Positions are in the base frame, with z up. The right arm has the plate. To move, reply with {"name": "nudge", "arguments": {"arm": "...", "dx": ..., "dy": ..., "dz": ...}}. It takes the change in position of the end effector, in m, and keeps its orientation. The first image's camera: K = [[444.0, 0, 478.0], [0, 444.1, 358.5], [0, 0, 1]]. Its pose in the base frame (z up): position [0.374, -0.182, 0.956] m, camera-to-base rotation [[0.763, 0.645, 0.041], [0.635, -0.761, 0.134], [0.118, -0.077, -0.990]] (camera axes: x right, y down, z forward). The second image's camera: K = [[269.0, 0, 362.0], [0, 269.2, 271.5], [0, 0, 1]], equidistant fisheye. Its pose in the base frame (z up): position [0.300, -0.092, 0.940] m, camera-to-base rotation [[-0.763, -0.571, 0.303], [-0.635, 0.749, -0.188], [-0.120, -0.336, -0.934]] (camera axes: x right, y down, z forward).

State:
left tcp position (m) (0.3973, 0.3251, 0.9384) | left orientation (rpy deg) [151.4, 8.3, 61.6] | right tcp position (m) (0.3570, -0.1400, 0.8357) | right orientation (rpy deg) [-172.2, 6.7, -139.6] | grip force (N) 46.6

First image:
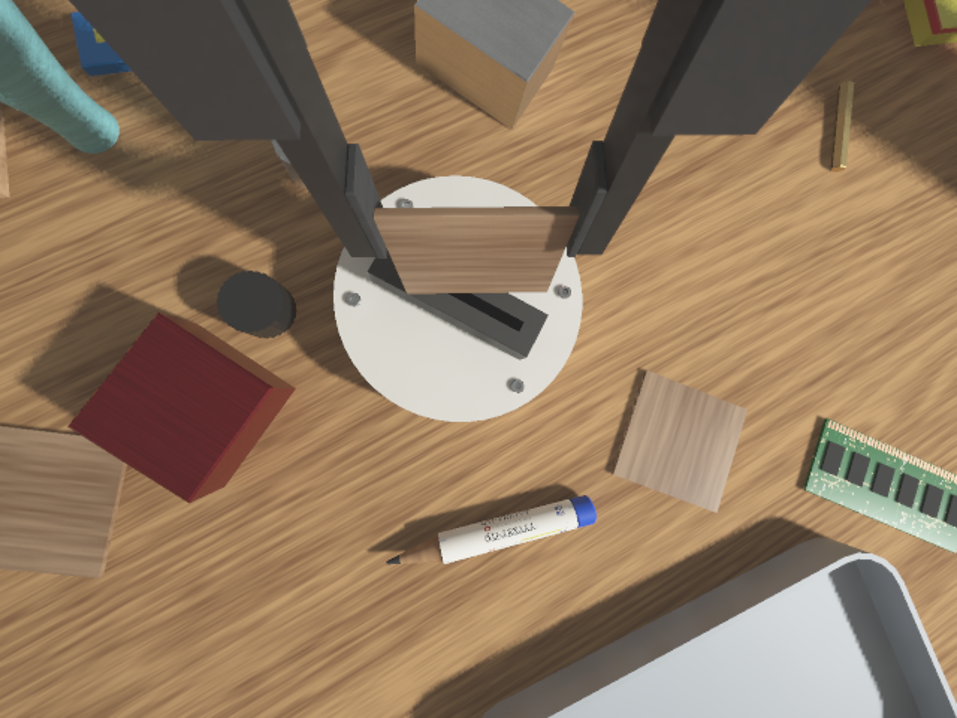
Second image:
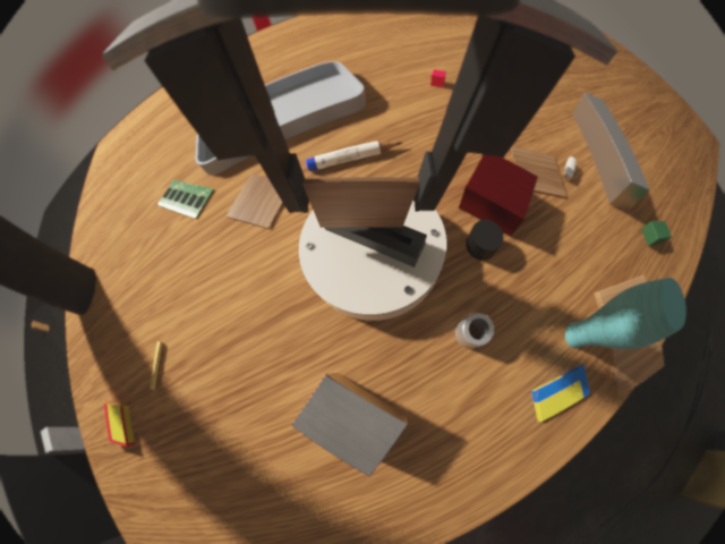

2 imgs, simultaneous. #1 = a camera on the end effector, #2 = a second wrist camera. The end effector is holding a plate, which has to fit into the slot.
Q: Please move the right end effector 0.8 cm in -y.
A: {"name": "nudge", "arguments": {"arm": "right", "dx": 0.0000, "dy": -0.0080, "dz": 0.0000}}
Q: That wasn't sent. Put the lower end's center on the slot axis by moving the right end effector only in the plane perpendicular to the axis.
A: {"name": "nudge", "arguments": {"arm": "right", "dx": -0.0041, "dy": -0.0044, "dz": 0.0000}}
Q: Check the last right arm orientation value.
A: [-172.2, 6.7, -139.6]
